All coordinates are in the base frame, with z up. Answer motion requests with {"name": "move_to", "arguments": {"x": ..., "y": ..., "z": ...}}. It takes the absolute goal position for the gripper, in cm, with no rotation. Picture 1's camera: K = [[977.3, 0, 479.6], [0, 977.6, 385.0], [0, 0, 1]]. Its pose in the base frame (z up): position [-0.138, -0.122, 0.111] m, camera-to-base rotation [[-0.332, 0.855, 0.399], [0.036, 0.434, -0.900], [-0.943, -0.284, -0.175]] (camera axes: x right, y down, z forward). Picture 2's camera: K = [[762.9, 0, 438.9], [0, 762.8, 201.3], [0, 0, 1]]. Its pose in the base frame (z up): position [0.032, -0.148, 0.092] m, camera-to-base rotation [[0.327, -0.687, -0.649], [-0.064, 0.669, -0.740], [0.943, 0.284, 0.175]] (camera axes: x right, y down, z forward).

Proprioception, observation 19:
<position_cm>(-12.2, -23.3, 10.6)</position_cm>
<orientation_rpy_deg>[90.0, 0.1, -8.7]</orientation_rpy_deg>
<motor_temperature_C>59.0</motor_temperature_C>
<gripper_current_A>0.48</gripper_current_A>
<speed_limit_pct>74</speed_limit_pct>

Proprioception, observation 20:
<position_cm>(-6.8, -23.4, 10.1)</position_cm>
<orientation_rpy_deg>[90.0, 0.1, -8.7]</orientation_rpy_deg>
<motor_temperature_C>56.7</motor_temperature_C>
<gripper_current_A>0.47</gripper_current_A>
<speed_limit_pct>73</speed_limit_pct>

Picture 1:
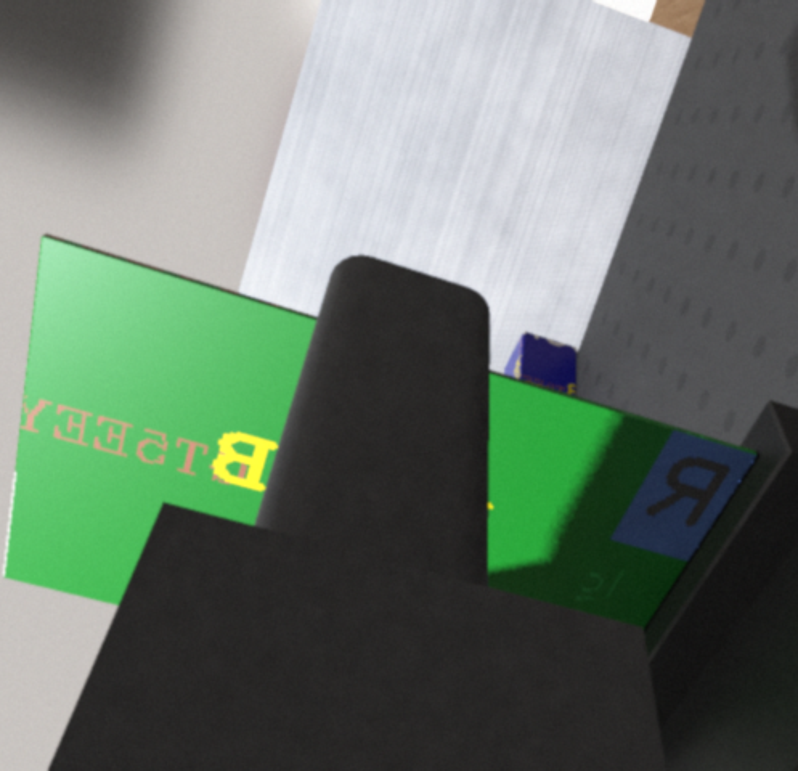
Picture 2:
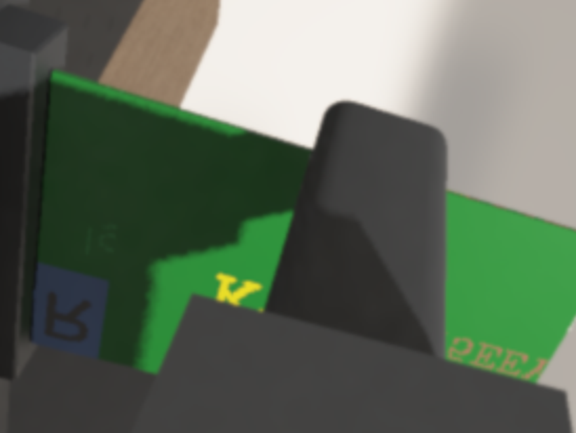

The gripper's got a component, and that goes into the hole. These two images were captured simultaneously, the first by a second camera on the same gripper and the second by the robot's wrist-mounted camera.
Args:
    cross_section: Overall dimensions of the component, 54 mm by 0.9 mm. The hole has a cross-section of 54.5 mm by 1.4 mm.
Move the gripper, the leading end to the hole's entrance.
{"name": "move_to", "arguments": {"x": -6.8, "y": -23.4, "z": 10.1}}

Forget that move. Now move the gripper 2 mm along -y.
{"name": "move_to", "arguments": {"x": -6.8, "y": -23.6, "z": 10.1}}
